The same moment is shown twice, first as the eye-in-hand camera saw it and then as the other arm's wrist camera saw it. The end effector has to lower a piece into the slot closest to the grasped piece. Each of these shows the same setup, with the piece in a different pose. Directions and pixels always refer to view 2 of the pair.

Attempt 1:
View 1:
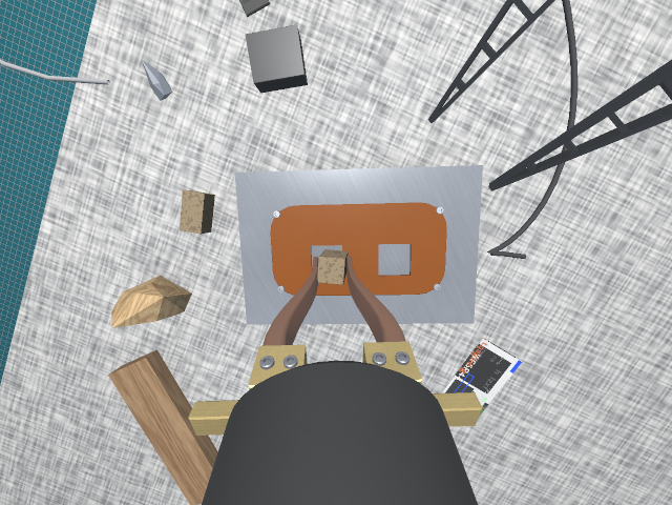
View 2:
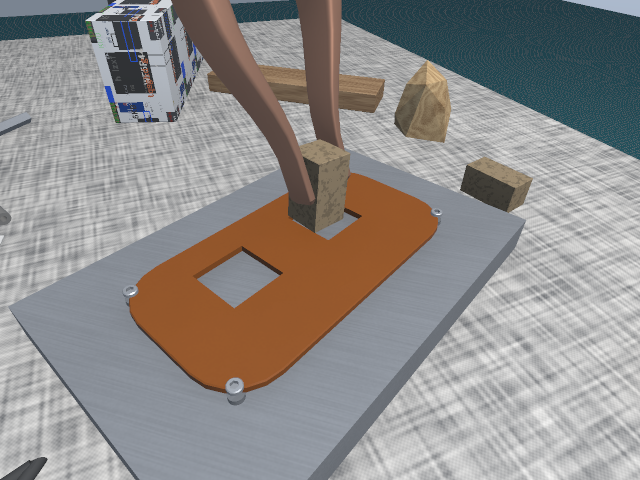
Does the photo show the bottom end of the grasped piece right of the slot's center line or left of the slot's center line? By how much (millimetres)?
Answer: left, 3.9 mm
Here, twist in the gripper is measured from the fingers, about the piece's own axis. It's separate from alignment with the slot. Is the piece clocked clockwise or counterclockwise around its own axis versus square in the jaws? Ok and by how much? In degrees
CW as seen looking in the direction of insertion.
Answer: clockwise, 5 degrees
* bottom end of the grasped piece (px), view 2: (315,217)
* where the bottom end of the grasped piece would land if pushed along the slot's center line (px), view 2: (315,223)

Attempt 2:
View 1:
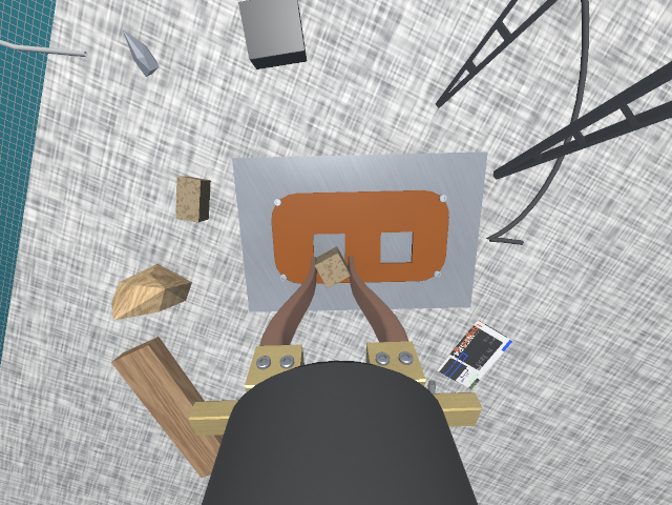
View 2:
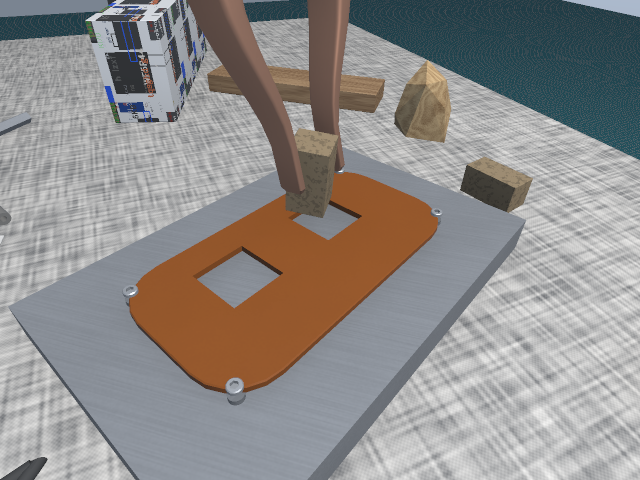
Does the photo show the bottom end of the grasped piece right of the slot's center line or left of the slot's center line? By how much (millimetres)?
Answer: left, 6.8 mm
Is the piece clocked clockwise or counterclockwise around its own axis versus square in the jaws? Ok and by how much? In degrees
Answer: counterclockwise, 27 degrees
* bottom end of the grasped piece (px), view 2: (309,203)
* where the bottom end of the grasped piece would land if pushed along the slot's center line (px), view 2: (309,212)
